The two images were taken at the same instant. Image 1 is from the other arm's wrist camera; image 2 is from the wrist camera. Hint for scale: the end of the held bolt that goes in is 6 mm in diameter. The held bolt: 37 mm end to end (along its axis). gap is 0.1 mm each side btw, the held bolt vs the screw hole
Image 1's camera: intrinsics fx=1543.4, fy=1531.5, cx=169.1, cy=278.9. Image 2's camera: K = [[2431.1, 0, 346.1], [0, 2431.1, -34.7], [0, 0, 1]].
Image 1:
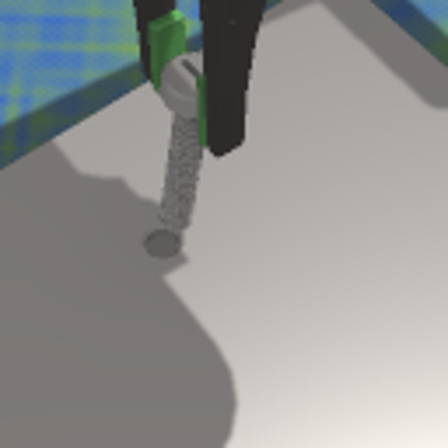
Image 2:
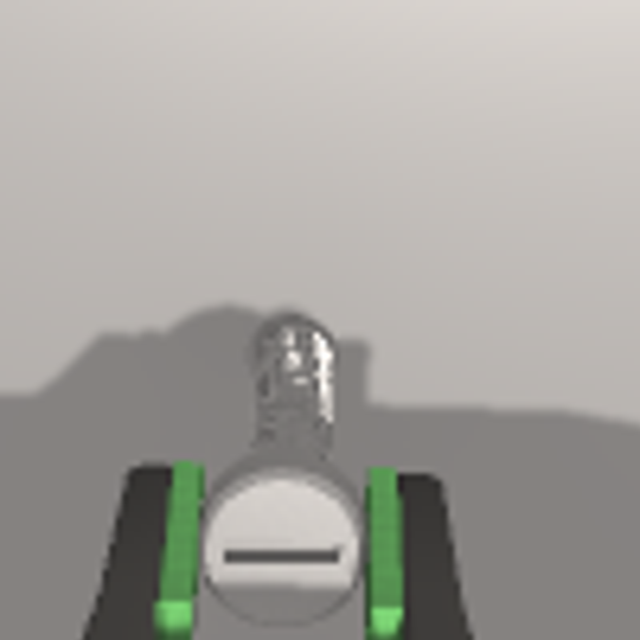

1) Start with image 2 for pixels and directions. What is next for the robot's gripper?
Swing the held bolt's back end 7.5° away from the camera, pivoting on its tip. Shift the held bolt 2.6 mm away from the camera. Then slide it straight in.
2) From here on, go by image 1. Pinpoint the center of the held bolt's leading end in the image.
[175, 219]
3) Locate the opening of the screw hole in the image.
[162, 240]
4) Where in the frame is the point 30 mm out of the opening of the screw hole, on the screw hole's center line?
[160, 140]
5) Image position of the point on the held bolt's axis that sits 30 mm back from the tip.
[193, 103]
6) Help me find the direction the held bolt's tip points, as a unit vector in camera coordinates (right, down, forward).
[-0.09, 0.60, 0.79]
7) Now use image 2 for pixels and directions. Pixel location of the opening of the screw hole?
[292, 356]
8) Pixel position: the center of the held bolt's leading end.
[296, 358]
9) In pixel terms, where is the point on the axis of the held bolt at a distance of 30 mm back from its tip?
[285, 511]
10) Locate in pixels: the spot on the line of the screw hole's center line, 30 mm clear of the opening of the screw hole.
[284, 553]
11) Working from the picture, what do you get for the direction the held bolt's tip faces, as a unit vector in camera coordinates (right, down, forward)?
[0.01, -0.19, 0.98]
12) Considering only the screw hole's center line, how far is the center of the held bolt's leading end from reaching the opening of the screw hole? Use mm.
5.3 mm
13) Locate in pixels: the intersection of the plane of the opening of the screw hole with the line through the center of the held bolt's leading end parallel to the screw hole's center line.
[297, 328]
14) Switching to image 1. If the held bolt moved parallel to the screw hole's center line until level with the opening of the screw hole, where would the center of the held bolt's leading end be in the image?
[175, 235]
